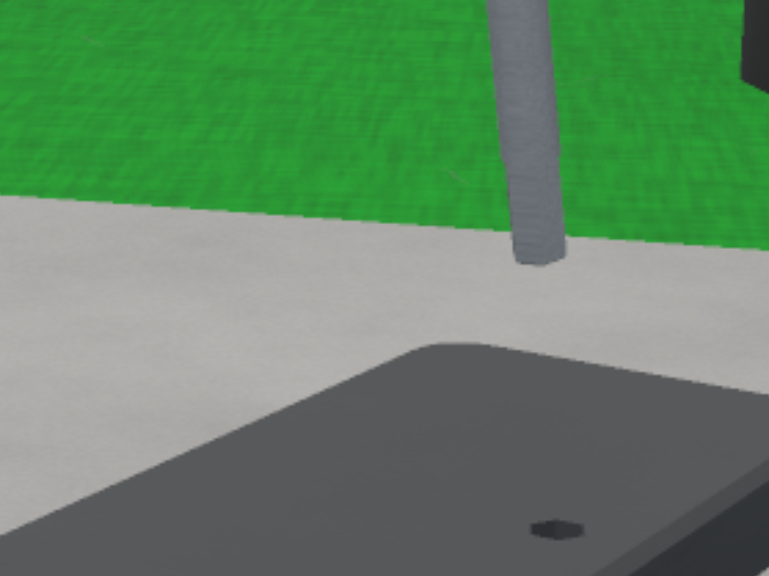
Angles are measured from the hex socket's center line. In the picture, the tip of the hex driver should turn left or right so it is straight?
left

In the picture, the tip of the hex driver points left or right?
right

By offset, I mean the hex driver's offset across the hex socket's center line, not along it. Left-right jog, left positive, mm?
-2.8 mm

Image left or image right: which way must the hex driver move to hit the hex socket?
Image right

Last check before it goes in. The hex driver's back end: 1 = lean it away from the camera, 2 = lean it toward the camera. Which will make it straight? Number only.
1
